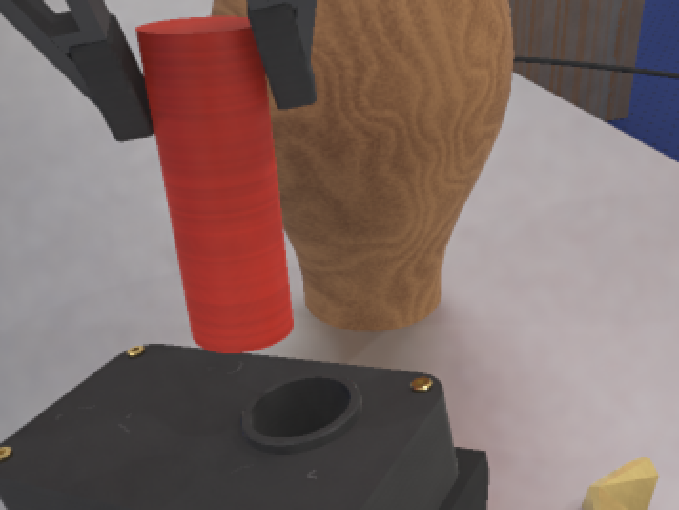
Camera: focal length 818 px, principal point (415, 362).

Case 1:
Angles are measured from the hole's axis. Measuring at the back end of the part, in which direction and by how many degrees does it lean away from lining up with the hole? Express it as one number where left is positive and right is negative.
-8°

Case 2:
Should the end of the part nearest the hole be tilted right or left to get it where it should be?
right

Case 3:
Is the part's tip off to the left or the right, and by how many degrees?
The left, 8°

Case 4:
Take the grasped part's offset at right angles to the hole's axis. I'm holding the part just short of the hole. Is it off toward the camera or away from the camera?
It's off toward the camera.

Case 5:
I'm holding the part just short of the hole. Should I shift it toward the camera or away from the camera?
I should shift it away from the camera.

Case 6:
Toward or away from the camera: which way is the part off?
Toward the camera

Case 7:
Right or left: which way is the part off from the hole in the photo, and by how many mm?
Left, 6.0 mm

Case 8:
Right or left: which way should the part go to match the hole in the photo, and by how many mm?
Right, 6.0 mm
